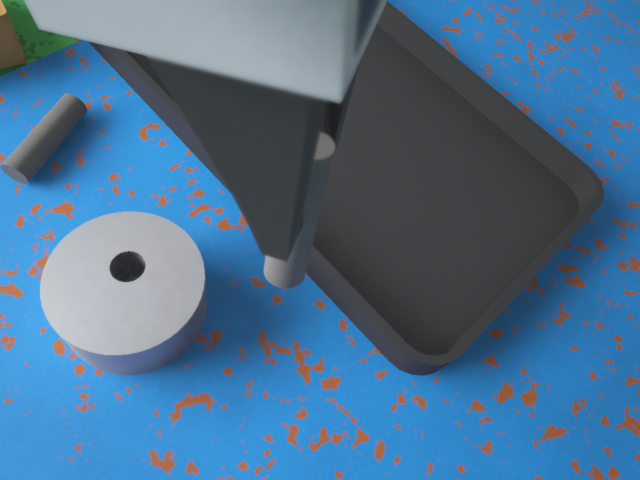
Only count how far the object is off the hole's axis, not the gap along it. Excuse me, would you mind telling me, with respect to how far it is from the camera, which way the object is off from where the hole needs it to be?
Too near the camera
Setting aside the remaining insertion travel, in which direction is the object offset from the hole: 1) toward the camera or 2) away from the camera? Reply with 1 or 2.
1
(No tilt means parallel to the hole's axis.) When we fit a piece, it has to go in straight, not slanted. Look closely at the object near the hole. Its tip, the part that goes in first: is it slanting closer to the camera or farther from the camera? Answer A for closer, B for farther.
A
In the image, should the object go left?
Yes
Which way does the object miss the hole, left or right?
right
